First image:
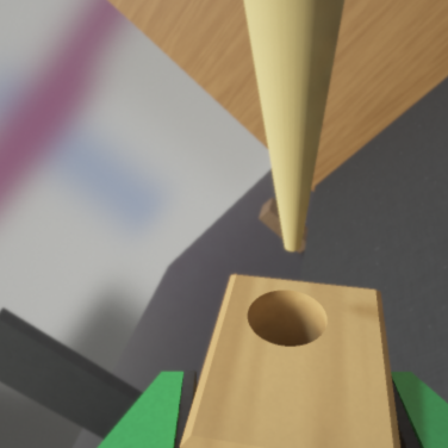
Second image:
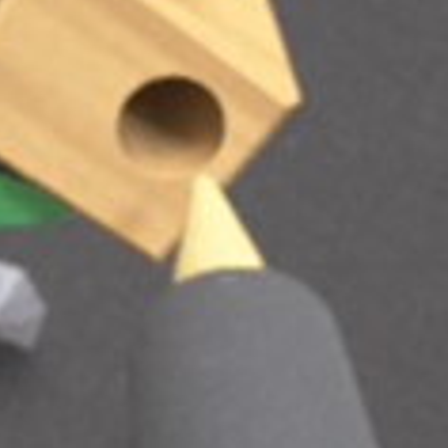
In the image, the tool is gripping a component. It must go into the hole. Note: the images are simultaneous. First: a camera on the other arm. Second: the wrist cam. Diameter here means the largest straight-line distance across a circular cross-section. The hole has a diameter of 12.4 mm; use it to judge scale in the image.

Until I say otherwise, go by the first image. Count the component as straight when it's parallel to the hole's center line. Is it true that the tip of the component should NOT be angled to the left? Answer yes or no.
no
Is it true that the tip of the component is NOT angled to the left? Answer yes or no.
yes
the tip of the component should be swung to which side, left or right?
left
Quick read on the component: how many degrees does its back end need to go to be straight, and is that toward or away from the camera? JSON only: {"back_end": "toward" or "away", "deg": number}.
{"back_end": "away", "deg": 4}
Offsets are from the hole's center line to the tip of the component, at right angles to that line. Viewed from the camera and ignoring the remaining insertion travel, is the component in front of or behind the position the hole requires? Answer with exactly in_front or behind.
behind
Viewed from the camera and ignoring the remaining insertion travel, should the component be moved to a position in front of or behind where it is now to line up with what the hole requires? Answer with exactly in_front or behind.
in_front
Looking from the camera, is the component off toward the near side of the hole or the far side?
Far side
